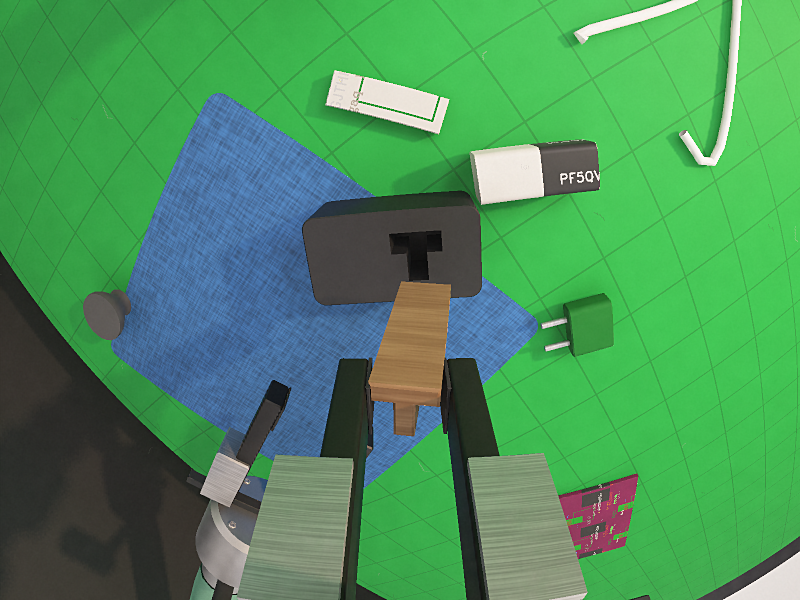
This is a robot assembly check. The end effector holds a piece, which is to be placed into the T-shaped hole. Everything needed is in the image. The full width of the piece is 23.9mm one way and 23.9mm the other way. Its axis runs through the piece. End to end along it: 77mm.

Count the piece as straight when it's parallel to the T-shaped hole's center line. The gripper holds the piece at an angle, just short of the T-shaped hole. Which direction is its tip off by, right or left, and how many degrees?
Right, 5 degrees
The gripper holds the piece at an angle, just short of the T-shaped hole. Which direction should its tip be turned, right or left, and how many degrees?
Left, 5 degrees
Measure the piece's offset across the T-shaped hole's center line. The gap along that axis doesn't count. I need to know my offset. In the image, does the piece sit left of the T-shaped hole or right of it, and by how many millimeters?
Right of it, 5.2 mm
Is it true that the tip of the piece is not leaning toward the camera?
No
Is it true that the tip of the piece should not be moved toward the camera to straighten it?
Yes
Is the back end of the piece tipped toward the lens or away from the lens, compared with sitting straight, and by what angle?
Away from the lens, 3°
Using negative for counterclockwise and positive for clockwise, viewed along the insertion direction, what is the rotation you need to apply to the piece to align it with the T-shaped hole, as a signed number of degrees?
-6°
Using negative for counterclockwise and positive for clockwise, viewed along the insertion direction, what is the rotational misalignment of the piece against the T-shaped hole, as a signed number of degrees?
+6°
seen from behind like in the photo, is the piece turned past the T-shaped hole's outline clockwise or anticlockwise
clockwise
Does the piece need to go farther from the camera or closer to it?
Closer to the camera, by 16.2 mm.
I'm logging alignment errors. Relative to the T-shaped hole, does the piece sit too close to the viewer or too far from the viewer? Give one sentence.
It sits too far from the viewer.
